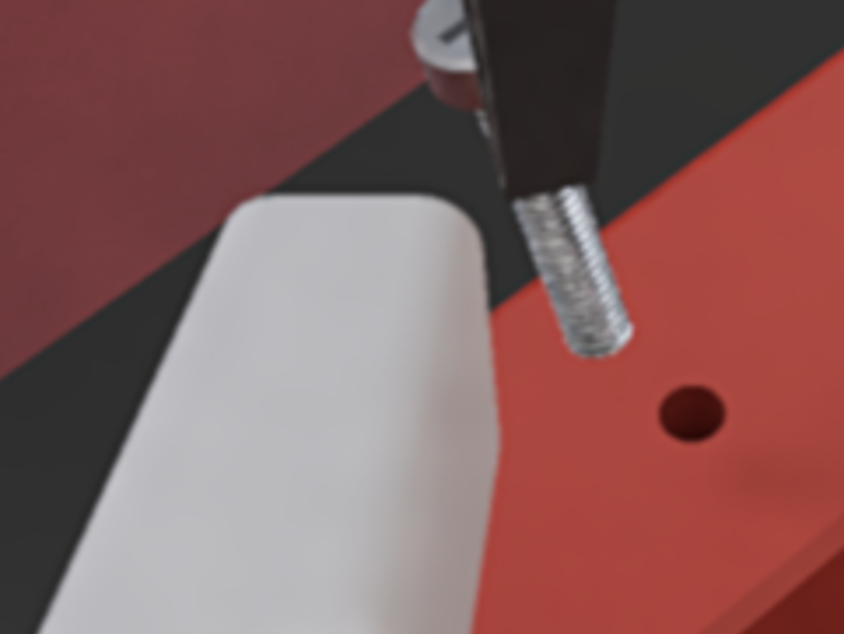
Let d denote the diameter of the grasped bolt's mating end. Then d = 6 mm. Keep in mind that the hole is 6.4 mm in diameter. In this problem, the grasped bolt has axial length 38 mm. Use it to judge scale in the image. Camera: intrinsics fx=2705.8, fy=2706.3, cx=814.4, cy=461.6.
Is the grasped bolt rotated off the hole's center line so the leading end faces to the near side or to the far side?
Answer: Near side
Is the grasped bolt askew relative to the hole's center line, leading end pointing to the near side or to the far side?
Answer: Near side
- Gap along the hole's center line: 18 mm
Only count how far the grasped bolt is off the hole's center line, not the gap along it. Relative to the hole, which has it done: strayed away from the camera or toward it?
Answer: toward
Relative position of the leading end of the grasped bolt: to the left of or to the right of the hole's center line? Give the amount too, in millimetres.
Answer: Left, 8 mm
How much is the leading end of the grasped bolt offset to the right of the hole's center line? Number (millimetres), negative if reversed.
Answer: -8
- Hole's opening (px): (691, 413)
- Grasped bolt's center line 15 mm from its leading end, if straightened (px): (586, 237)
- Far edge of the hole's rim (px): (688, 384)
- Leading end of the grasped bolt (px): (599, 335)
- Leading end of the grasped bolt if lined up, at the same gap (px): (683, 306)
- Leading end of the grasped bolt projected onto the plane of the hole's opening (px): (613, 441)
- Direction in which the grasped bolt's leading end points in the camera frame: [0.18, 0.62, 0.76]
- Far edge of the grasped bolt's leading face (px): (598, 311)
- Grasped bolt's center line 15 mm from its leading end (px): (556, 217)
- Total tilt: 13°
